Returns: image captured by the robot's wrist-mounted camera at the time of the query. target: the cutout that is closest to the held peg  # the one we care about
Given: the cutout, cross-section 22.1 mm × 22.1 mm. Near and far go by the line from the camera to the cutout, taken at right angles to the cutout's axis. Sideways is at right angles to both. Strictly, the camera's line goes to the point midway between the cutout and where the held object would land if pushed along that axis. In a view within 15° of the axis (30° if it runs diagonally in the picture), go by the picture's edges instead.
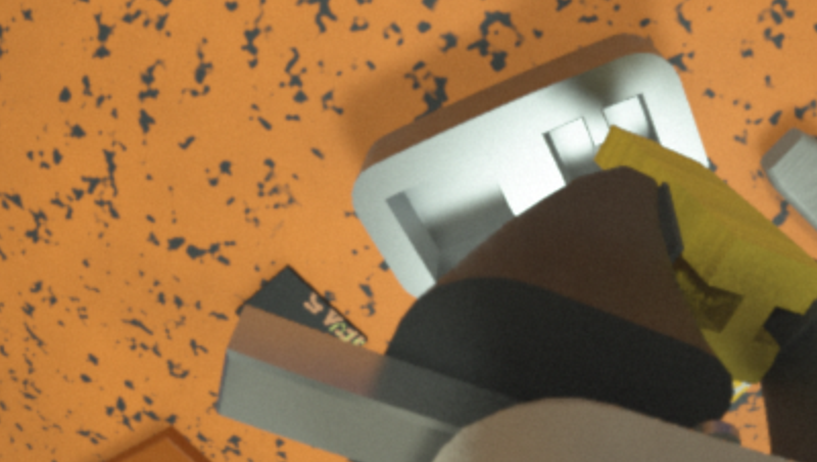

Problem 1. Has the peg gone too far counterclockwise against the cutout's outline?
Yes
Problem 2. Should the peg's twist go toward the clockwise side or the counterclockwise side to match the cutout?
clockwise
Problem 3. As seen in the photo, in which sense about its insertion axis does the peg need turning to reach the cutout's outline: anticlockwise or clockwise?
clockwise
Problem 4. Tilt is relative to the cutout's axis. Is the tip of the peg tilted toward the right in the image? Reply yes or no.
no
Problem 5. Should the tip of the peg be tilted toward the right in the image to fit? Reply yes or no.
yes
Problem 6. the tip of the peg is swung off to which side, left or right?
left
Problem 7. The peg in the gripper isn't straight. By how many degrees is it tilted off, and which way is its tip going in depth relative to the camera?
6.9°, tip toward the camera
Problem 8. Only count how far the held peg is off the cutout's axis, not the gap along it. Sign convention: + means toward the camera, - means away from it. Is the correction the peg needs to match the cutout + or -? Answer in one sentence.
The correction is -.
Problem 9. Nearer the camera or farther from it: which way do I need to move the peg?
Farther from it.
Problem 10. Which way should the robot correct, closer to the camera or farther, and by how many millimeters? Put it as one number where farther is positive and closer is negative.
+4 mm
